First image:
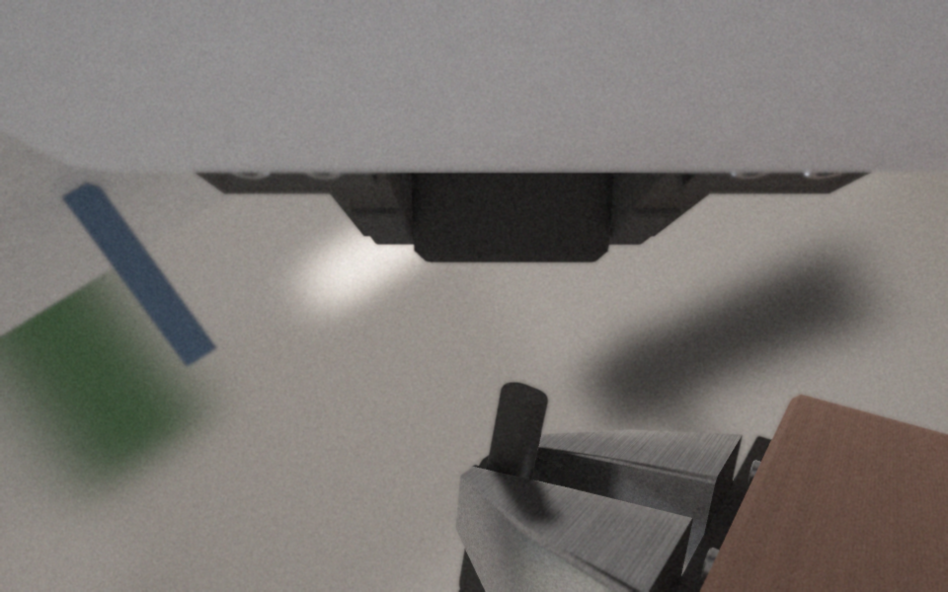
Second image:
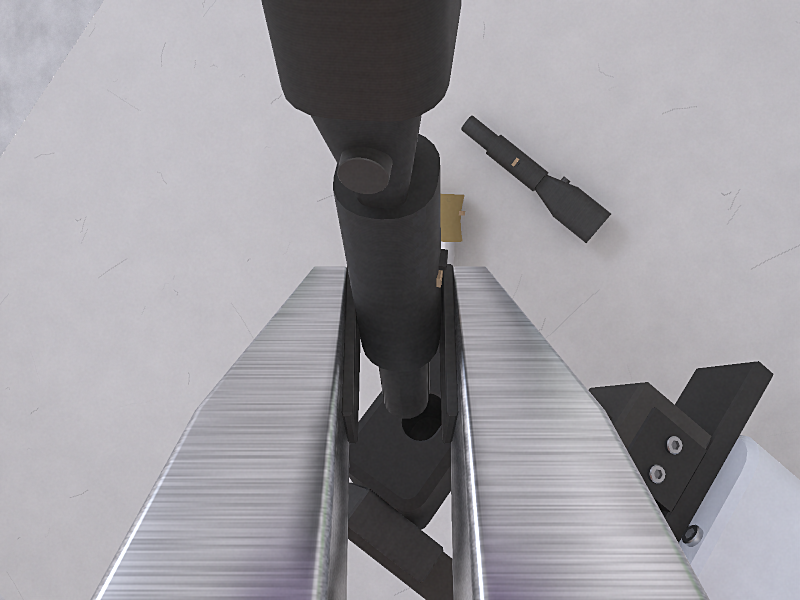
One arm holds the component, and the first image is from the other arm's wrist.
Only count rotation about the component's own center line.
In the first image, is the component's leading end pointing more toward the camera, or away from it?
Toward

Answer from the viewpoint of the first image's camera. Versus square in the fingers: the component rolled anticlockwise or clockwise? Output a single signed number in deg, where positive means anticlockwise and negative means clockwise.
8.0

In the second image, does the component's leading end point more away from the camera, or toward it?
Away

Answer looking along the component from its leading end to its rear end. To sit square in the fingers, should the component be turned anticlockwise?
No
